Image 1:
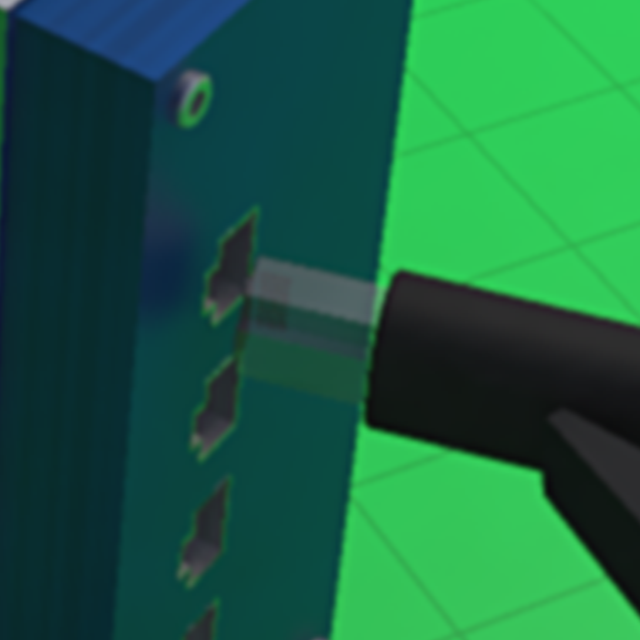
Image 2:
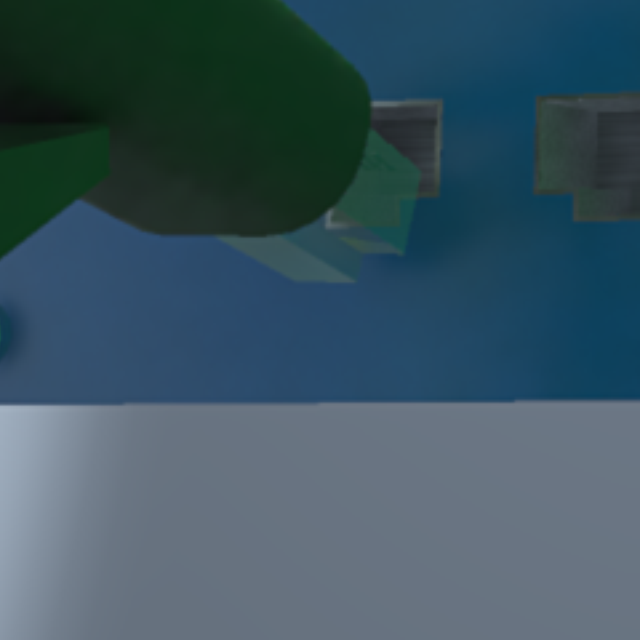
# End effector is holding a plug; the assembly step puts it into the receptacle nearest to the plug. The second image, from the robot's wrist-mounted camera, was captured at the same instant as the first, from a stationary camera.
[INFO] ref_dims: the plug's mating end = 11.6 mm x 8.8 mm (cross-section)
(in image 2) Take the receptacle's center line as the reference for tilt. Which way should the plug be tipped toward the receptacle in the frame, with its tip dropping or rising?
rising
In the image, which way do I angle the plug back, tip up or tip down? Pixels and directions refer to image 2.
Tip up
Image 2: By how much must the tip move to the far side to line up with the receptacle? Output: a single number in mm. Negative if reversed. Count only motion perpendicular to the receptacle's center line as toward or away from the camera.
1.1
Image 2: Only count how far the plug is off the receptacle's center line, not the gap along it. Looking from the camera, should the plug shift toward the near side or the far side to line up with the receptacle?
Far side
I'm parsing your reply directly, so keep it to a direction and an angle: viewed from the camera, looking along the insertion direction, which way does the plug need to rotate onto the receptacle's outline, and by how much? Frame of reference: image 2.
counterclockwise 2°
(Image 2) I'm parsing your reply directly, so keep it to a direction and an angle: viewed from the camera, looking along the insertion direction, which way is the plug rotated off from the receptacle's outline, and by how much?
clockwise 2°
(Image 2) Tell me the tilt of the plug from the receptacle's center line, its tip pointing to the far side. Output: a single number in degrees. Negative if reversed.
-1
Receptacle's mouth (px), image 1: (234, 266)
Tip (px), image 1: (245, 315)
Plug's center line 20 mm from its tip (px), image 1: (423, 358)
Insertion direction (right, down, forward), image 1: [-0.81, -0.35, 0.47]
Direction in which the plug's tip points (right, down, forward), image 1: [-0.95, -0.20, 0.24]
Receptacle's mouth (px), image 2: (366, 150)
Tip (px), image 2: (344, 212)
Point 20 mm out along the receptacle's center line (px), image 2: (227, 139)
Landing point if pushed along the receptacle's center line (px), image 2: (373, 212)
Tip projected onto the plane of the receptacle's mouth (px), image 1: (209, 296)
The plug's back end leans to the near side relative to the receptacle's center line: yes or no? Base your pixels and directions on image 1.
No
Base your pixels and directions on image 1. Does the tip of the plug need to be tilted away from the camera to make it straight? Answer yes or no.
yes
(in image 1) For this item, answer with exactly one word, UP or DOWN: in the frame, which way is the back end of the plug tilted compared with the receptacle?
UP
